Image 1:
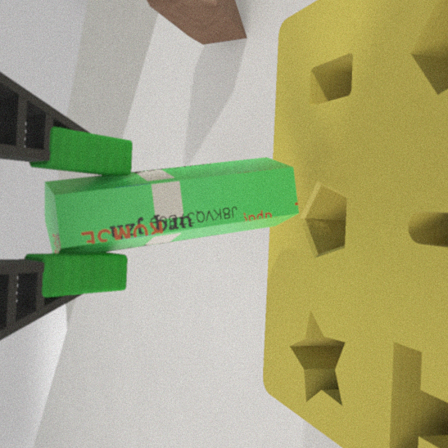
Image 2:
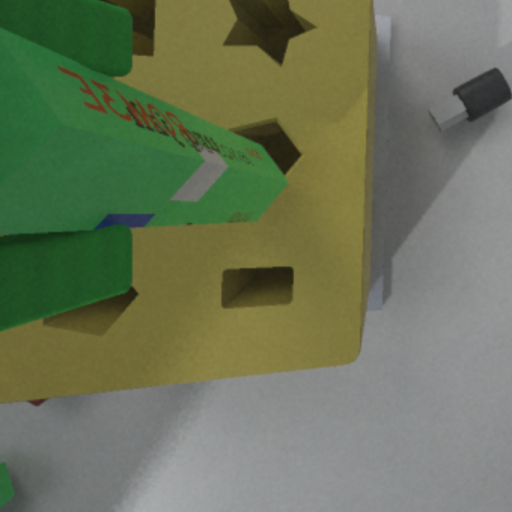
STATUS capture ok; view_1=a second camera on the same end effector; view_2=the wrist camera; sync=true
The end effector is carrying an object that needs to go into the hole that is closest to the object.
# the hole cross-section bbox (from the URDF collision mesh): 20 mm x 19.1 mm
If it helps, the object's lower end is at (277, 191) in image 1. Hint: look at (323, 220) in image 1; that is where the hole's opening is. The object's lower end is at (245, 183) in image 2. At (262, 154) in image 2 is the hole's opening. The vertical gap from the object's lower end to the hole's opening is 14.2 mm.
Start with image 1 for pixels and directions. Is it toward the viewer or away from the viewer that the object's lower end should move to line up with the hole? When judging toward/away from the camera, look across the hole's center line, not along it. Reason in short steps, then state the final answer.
Image 1: tip at (277, 191), hole at (323, 220)
Image 2: tip at (245, 183), hole at (262, 154)
Let g be the gap along the axis, d the offset away from image 1's camera, and s the offset downward in image 1
s ≈ -7.3 mm
In image 1 it looks 12.0 mm out along the axis: 0.82 g + 0.57 d + 0.02 s = 12.0
In image 2 it looks 3.9 mm out along the axis: 0.29 g - 0.95 d - 0.06 s = 3.9
Solving: g = 14.3 mm, d = 0.7 mm
Answer: Toward
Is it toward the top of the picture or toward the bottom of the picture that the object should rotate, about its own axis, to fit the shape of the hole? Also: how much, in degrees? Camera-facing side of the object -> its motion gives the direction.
Down, 2°
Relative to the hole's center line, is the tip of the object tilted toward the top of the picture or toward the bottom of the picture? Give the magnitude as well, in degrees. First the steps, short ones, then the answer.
Tip at (277, 191)
50 mm back along its center line: (104, 214)
If it were straight, that would be at (100, 180)
The difference has a component of 32.8 px toward the bottom of the picture
At about 3.93 px/mm, that's 32.8 / 3.93 = 8.3 mm
Its rear end leans asin(8.3 / 50) = 10° that way, so its tip points toward the top of the picture
Answer: Up, 10°
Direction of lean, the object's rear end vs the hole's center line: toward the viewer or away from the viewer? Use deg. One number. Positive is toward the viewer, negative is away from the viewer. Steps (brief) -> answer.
If it were straight, the object would be seen about 60° from end-on
It's seen about 56° from end-on
Its rear end leans 60 - 56 = 4° toward the viewer, so its tip points away from the viewer
Answer: 4
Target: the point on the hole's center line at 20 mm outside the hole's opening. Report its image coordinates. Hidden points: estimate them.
(258, 216)
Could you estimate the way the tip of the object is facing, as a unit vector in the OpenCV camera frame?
[0.96, -0.11, 0.27]
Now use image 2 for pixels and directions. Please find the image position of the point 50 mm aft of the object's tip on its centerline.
(65, 150)
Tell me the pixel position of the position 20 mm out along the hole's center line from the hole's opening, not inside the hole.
(234, 154)
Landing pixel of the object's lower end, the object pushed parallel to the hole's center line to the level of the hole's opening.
(264, 178)
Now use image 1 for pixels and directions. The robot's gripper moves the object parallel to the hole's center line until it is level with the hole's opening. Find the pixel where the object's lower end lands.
(323, 193)
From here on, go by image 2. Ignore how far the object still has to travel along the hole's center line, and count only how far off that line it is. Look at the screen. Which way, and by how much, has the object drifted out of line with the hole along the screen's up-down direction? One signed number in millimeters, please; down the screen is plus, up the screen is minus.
+7.4 mm
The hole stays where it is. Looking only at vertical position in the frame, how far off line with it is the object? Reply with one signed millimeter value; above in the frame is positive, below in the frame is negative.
-7.4 mm
